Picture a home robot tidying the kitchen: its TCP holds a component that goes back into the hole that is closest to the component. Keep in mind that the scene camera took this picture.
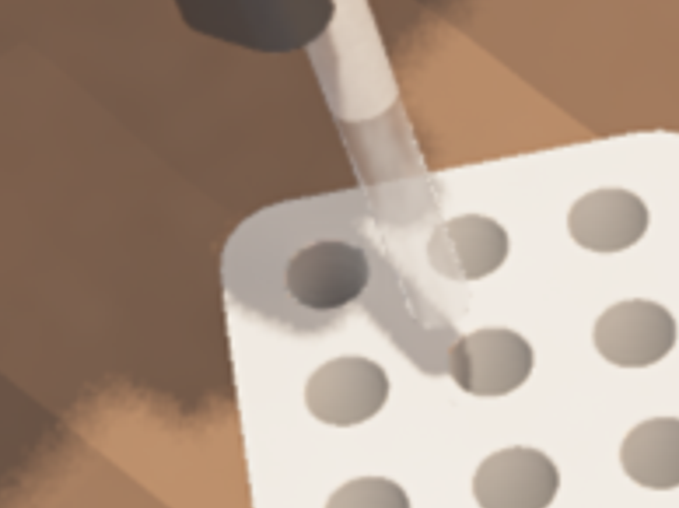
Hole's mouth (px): (491, 360)
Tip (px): (442, 307)
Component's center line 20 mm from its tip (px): (398, 190)
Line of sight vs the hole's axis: 36.4°
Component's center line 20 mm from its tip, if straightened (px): (415, 207)
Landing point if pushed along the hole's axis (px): (459, 373)
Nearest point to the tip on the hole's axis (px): (474, 294)
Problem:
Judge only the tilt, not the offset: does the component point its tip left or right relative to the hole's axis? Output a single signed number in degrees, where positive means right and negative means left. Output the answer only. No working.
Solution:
4.3
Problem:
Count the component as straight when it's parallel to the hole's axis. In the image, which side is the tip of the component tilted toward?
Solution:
Right
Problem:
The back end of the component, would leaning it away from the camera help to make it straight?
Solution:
No
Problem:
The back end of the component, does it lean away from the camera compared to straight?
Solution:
Yes
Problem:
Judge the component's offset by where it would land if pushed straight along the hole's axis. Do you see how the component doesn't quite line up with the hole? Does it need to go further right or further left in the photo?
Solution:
It needs to go further right.
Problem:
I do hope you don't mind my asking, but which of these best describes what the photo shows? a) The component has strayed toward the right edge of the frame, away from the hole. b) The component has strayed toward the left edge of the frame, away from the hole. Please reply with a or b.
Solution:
b
